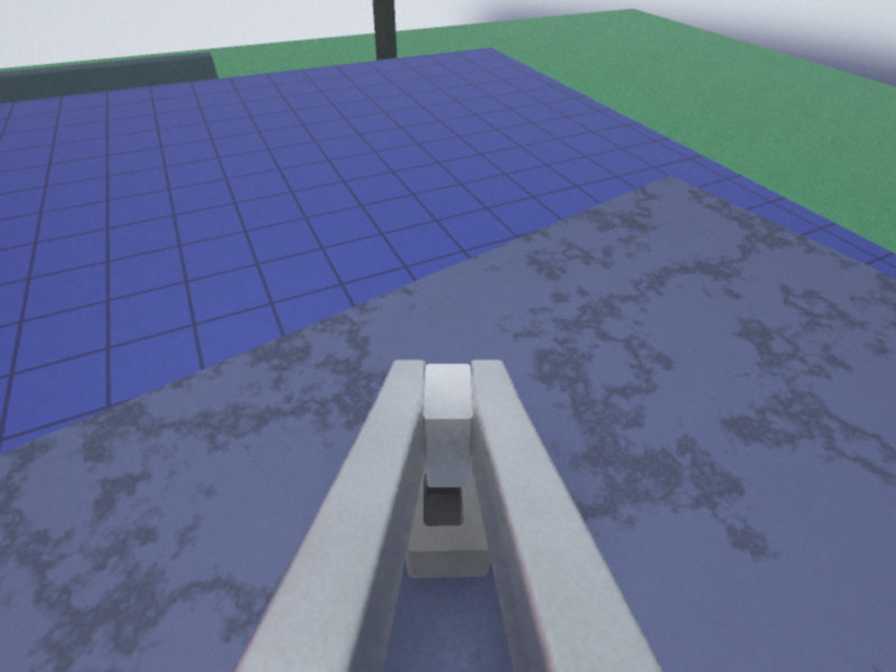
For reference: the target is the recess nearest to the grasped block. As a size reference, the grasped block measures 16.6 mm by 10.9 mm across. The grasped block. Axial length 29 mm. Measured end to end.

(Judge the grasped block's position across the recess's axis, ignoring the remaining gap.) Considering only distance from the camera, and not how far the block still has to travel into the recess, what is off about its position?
It is too close to the camera
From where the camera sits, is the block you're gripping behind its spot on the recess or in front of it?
In front
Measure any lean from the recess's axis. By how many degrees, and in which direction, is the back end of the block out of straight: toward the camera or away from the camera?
2°, away from the camera
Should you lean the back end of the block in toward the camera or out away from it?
toward
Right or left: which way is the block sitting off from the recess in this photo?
right
